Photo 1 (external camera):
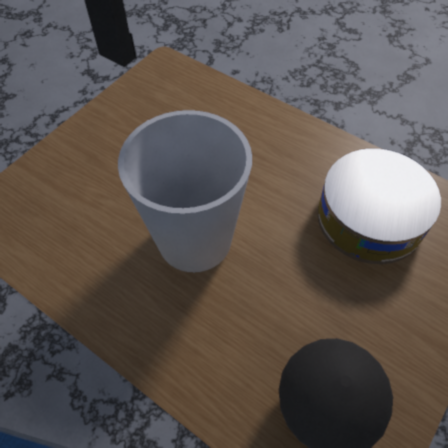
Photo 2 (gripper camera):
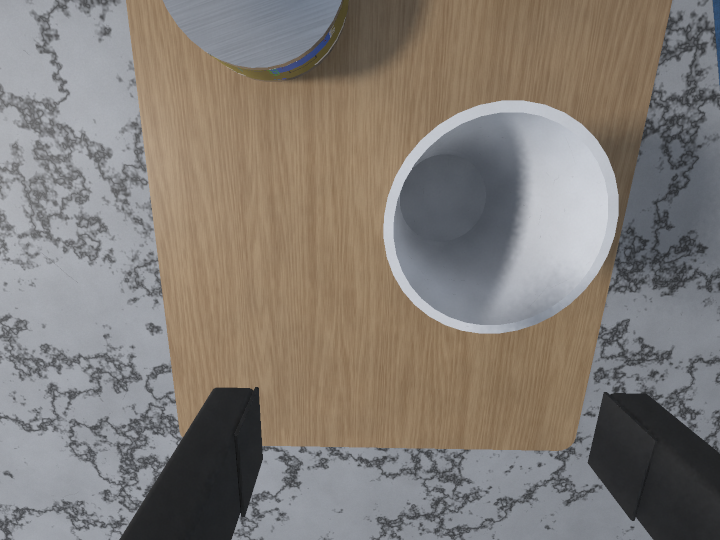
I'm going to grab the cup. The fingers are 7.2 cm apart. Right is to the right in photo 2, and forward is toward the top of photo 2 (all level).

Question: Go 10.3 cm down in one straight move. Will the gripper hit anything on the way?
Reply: Yes
